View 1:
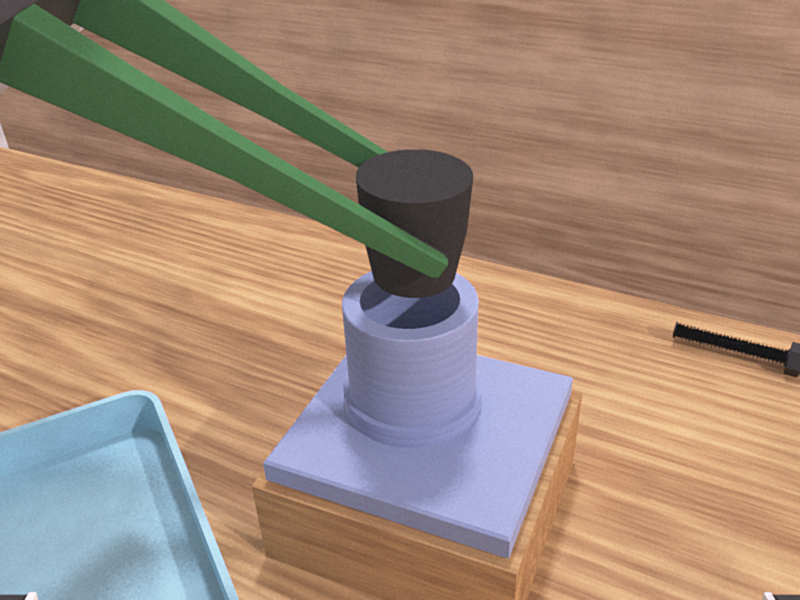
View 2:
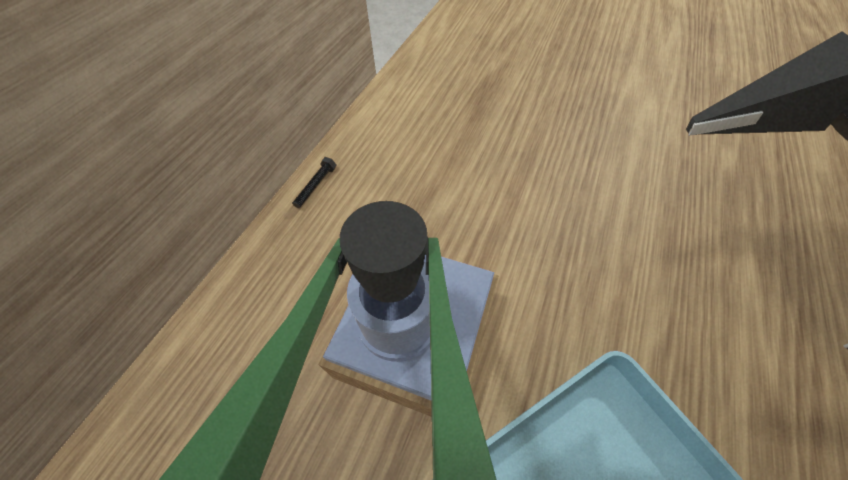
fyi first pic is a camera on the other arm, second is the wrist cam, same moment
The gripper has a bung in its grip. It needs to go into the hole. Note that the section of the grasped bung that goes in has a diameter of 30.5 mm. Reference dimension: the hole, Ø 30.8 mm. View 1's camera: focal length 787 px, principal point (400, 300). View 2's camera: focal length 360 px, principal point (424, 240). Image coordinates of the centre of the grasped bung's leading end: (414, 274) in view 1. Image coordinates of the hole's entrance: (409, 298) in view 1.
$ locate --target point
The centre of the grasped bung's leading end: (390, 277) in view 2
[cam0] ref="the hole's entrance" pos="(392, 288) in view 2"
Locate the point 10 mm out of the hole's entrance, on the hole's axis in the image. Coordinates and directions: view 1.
(409, 271)
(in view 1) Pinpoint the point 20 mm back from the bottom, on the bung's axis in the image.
(414, 215)
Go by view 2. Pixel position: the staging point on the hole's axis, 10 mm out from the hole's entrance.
(389, 279)
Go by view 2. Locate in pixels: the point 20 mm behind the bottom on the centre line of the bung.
(386, 253)
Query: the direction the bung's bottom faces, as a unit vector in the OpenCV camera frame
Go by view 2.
[0.00, 0.56, 0.83]
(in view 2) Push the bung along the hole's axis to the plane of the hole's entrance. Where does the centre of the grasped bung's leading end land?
(392, 285)
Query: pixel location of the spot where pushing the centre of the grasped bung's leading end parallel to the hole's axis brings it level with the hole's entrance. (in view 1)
(414, 299)
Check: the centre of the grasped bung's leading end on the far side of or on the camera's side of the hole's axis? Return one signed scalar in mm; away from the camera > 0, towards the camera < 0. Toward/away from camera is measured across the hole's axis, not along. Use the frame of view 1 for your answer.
-0.2
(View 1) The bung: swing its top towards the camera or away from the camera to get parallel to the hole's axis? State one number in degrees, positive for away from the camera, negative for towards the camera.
1
